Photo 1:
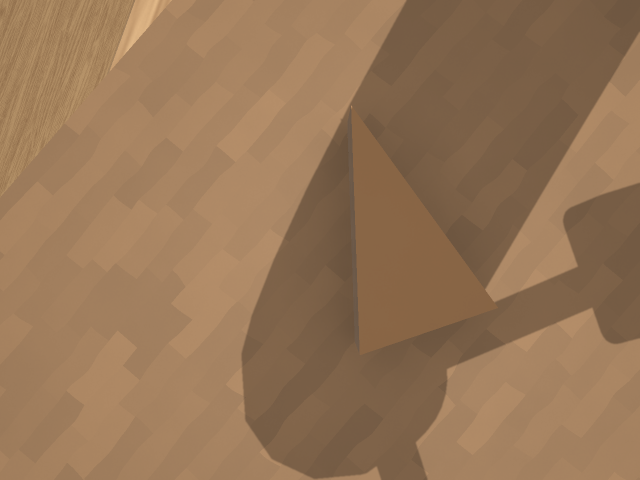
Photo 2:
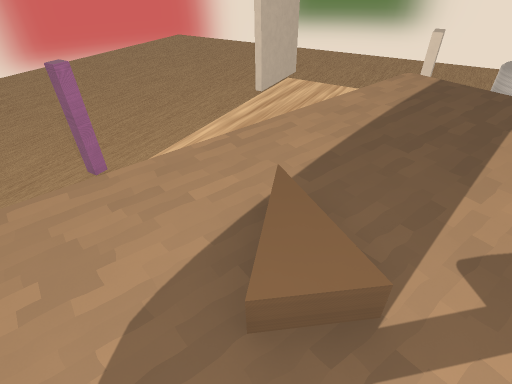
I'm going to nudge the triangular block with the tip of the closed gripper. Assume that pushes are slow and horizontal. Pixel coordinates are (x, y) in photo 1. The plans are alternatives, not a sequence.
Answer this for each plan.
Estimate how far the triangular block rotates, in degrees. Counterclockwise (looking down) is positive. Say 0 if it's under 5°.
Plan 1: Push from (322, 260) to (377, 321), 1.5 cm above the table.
22
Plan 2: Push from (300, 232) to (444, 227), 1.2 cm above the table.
-50
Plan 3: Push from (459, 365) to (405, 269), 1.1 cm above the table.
0
